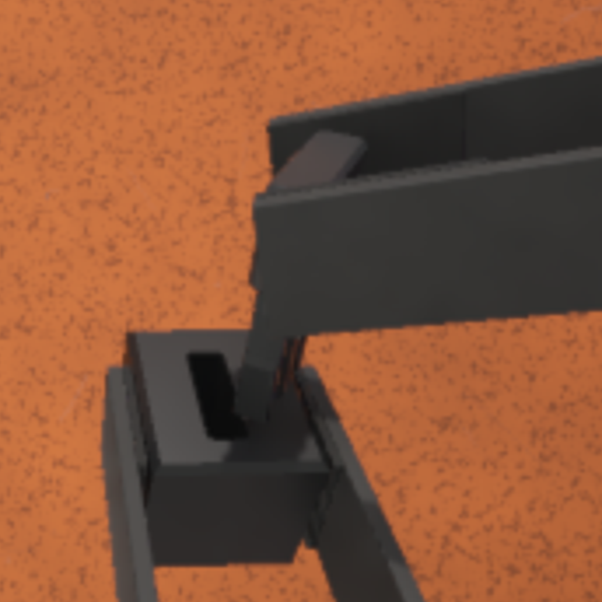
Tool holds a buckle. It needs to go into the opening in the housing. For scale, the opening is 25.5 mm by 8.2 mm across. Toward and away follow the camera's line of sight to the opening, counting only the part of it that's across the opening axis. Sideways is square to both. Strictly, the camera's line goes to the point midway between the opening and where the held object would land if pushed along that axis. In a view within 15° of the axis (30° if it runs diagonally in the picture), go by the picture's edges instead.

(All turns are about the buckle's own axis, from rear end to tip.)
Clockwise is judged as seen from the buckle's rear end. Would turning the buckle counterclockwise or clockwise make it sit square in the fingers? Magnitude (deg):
15° counterclockwise
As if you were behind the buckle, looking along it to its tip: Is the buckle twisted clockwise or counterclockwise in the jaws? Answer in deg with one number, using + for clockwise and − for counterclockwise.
15
